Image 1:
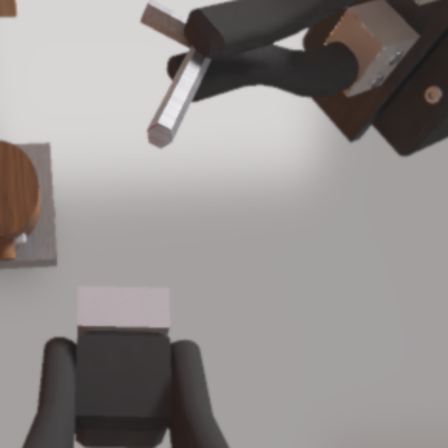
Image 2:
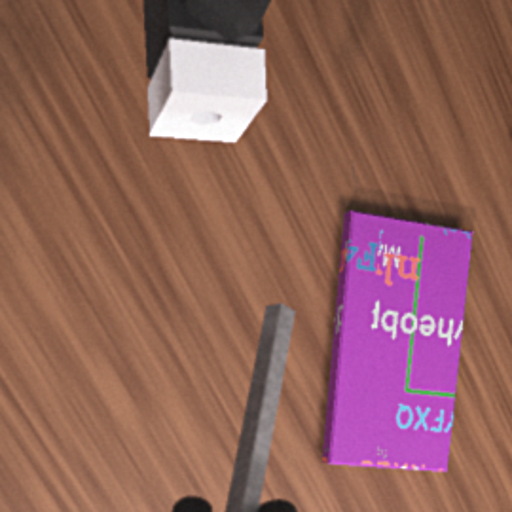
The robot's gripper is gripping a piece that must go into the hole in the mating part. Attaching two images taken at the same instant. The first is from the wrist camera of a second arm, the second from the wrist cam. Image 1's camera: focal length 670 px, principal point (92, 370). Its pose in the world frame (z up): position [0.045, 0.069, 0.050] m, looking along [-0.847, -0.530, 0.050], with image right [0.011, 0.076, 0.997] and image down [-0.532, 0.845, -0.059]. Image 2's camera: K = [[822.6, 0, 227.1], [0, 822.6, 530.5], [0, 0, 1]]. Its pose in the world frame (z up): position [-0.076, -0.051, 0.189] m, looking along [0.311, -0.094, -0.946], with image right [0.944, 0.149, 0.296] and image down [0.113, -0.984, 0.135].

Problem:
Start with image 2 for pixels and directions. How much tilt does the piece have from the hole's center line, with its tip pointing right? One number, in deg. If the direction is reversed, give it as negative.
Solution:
12
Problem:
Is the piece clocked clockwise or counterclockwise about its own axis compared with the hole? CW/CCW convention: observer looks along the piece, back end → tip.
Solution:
Counterclockwise
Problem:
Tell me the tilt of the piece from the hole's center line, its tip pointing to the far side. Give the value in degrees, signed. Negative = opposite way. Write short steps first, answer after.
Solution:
If it were straight, the piece would be seen about 79° from end-on
It's seen about 56° from end-on
Its back end leans 79 - 56 = 23° to the near side, so its tip points to the far side
Answer: 23
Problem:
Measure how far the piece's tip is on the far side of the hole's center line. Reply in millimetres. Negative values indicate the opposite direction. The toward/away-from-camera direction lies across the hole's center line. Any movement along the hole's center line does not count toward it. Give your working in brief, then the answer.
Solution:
Image 2: tip at (280, 311), hole at (206, 118)
Image 1: tip at (159, 136), hole at (121, 306)
Let g be the gap along the axis, d the offset away from image 2's camera, and s the offset to the right in image 2
s ≈ 9.8 mm
In image 2 it looks 26.4 mm out along the axis: 0.92 g + 0.39 d - 0.01 s = 26.4
In image 1 it looks 6.7 mm across the axis (right is positive): -0.92 d + 0.38 s = 6.7
Solving: g = 30.2 mm, d = -3.2 mm
Answer: -3.2
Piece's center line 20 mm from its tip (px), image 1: (183, 88)
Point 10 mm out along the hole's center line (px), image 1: (121, 257)
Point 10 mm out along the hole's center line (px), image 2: (209, 185)
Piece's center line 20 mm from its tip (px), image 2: (257, 430)
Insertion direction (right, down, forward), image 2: [-0.05, -1.00, -0.06]
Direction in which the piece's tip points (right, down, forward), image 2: [0.18, -0.93, 0.32]
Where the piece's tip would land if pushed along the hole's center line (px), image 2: (270, 104)
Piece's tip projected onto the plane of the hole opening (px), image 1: (162, 284)
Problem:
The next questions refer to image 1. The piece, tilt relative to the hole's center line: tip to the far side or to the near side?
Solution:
Near side
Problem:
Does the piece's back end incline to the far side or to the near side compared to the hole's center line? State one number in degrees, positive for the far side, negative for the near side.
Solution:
22
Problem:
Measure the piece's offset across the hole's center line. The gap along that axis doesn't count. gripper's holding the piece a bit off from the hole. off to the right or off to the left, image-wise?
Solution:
to the right
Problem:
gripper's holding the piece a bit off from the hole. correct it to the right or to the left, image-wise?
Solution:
to the left
